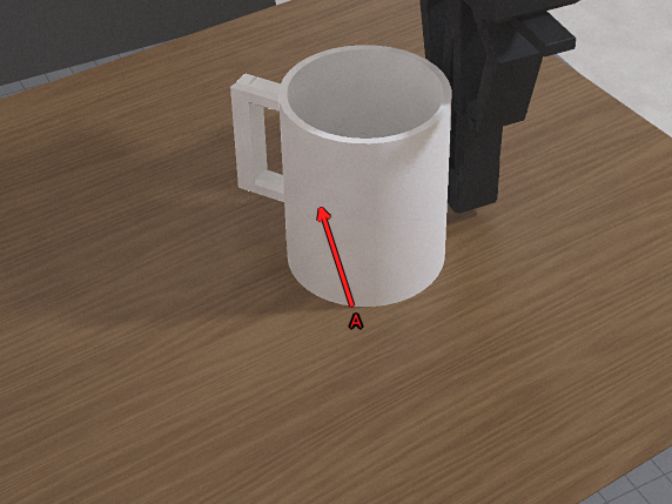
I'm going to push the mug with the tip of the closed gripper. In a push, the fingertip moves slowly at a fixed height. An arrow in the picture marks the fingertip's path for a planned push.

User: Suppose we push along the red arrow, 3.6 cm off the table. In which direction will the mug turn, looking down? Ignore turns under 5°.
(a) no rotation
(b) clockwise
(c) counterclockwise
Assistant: b
